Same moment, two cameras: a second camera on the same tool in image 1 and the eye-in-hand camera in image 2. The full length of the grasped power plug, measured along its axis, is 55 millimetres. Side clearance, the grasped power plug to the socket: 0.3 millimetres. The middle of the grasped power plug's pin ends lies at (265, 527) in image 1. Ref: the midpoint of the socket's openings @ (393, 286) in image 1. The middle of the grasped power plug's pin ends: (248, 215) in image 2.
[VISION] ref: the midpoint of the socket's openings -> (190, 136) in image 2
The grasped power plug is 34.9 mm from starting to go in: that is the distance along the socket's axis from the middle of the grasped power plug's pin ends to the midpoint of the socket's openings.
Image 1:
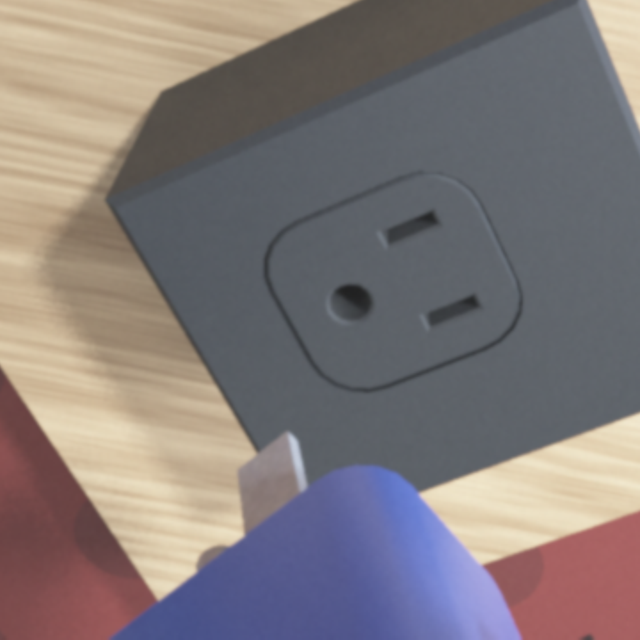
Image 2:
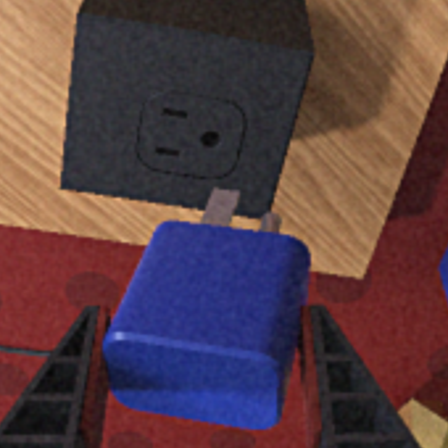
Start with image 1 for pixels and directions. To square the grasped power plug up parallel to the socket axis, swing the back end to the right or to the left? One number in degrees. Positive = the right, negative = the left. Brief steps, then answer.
Tip at (265, 527)
10 mm back along its center line: (274, 589)
If it were straight, that would be at (256, 601)
The difference has a component of 17.4 px to the right
At about 10.96 px/mm, that's 17.4 / 10.96 = 1.6 mm
Its back end leans asin(1.6 / 10) = 9° that way, so its tip points to the left
=> -9
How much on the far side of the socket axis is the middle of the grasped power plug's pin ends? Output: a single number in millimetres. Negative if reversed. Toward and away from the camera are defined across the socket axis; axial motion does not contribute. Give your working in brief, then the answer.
Image 1: tip at (265, 527), socket at (393, 286)
Image 2: tip at (248, 215), socket at (190, 136)
Let g be the gap along the axis, d the offset away from image 1's camera, and s the offset to the right in image 1
s ≈ -12.7 mm
In image 1 it looks 23.4 mm out along the axis: 0.48 g + 0.87 d + 0.08 s = 23.4
In image 2 it looks 17.7 mm out along the axis: 0.52 g - 0.72 d - 0.47 s = 17.7
Solving: g = 34.8 mm, d = 8.9 mm
=> 8.9
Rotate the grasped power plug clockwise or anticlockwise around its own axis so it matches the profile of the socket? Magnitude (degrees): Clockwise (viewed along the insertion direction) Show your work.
Across its tip, its midline runs from (201, 576) to (330, 478)
Matched to the socket, that would run from (192, 565) to (339, 490)
So it's rolled about 11° anticlockwise
=> Clockwise, 11 degrees
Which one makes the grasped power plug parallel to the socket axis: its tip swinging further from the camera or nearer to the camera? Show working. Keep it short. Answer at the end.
If it were straight, the grasped power plug would be seen about 40° from end-on
It's seen about 33° from end-on
Its back end leans 40 - 33 = 7° nearer to the camera, so its tip points further from the camera
=> Nearer
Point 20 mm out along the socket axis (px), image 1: (396, 375)
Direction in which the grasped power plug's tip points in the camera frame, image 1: [-0.12, -0.25, 0.96]
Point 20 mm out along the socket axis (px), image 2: (186, 177)
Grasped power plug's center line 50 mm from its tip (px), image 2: (197, 367)
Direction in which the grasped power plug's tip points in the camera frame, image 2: [0.18, -0.66, 0.73]
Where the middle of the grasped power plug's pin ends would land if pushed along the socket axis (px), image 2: (247, 140)
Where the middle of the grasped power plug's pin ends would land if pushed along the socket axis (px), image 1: (288, 343)
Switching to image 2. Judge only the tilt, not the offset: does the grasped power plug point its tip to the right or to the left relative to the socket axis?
Right
